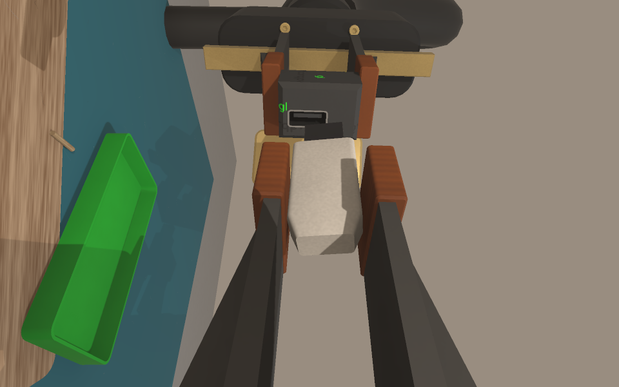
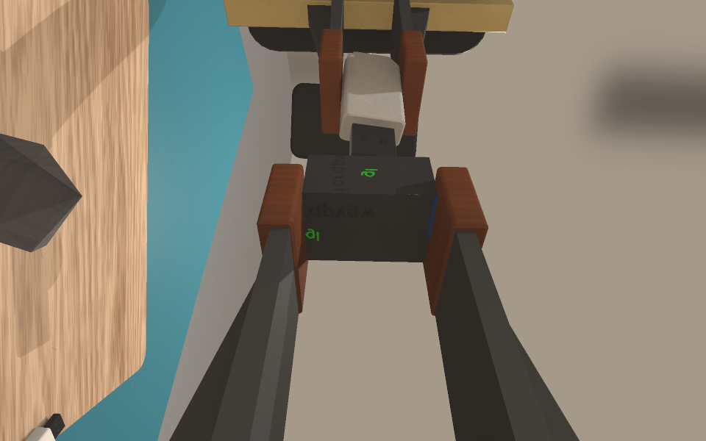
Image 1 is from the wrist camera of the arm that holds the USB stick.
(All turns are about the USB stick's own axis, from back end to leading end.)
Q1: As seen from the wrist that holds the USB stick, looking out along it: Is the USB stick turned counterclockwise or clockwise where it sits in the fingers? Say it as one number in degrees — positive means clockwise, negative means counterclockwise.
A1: -8
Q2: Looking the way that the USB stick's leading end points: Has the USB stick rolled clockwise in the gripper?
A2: No
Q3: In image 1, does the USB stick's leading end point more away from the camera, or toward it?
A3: Away
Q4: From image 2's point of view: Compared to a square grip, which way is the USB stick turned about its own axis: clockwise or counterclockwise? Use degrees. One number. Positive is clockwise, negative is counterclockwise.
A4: 8
